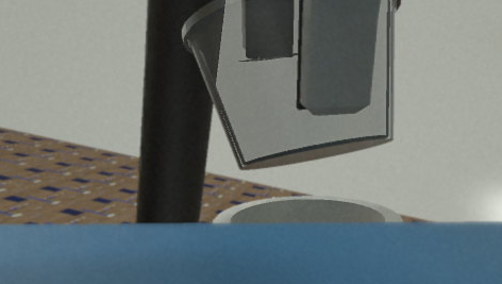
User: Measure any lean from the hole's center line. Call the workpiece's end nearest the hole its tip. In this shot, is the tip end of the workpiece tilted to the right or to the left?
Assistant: It's tilted to the right.
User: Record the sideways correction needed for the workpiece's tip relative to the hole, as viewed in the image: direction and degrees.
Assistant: Left, 10°
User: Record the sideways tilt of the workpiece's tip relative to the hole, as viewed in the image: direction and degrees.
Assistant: Right, 10°
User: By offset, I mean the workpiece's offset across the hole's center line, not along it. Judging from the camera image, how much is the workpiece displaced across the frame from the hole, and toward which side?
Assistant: 2.2 mm toward the right
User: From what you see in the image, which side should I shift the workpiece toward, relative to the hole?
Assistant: The left
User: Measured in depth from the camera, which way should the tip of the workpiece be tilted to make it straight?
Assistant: Away from the camera
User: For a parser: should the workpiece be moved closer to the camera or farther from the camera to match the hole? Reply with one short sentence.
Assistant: It should be moved farther from the camera.
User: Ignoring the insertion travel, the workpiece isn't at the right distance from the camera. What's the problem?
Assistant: It's too close to the camera.
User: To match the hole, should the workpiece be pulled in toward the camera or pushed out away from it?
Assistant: Pushed out
